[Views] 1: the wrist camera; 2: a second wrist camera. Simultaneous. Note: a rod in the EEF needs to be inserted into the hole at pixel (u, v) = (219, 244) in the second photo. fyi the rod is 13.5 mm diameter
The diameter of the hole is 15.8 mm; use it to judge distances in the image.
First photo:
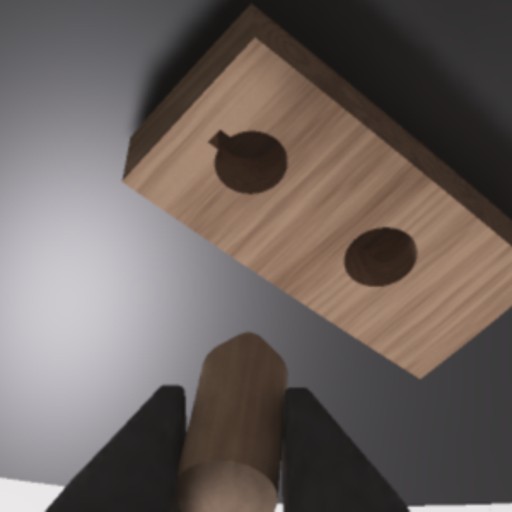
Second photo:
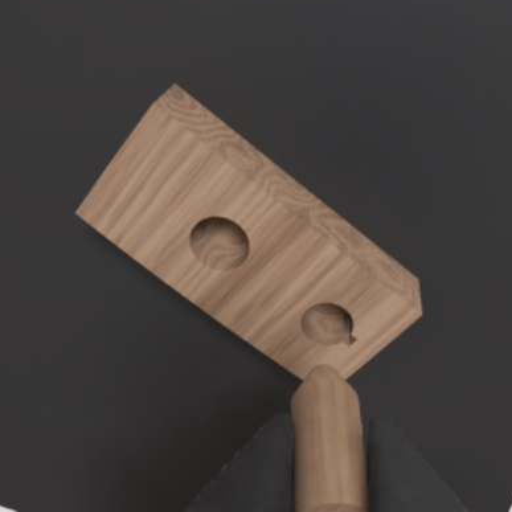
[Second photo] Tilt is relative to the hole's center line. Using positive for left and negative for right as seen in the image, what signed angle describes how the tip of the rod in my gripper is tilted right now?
9°

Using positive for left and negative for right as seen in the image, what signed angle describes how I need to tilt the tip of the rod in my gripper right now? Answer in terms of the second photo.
-9°

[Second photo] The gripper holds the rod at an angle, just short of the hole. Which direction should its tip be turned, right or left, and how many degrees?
Right, 9 degrees

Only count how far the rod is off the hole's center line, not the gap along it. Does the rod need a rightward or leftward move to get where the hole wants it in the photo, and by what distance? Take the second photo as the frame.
Leftward, 31 mm

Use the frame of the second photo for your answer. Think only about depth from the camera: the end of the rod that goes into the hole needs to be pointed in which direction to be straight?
Away from the camera

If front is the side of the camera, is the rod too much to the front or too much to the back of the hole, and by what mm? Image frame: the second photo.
Too much to the back, 2 mm.

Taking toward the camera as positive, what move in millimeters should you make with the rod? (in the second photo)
2 mm
